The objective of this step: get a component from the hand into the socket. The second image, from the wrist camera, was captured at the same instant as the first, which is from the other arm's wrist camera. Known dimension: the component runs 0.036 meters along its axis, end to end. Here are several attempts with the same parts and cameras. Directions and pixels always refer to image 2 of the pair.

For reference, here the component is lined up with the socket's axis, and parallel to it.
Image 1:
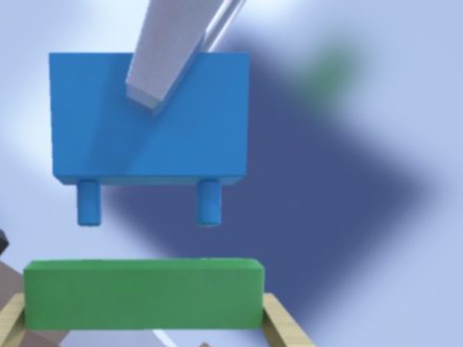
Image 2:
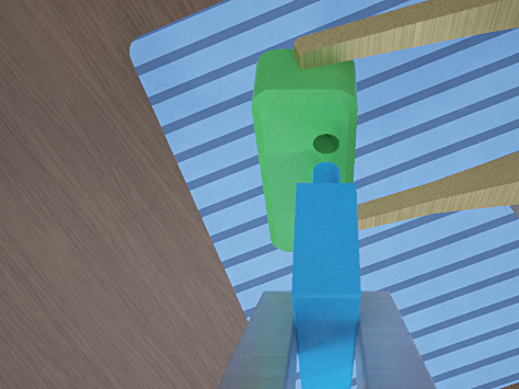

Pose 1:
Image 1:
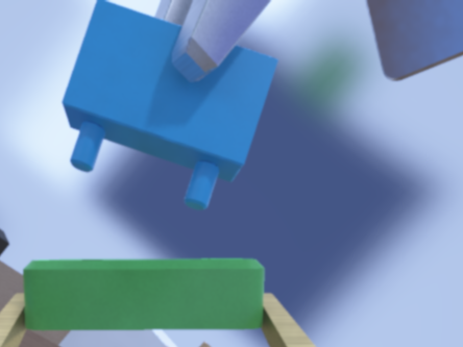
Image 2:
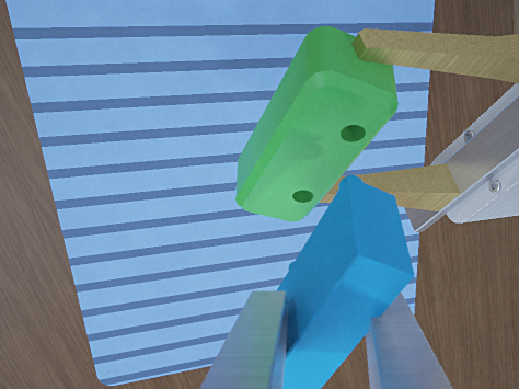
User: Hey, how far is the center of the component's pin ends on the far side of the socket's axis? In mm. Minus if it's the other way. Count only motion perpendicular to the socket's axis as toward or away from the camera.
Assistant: 2.3
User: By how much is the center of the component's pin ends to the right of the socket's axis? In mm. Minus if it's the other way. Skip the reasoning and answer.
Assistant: -1.2
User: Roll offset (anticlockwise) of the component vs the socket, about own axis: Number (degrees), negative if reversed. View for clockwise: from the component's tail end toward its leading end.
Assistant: -1
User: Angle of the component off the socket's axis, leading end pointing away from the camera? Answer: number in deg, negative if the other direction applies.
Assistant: 21
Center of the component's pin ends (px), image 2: (323,228)
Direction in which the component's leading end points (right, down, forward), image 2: [-0.04, -0.66, 0.75]
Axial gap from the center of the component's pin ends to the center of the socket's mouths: 17.0 mm
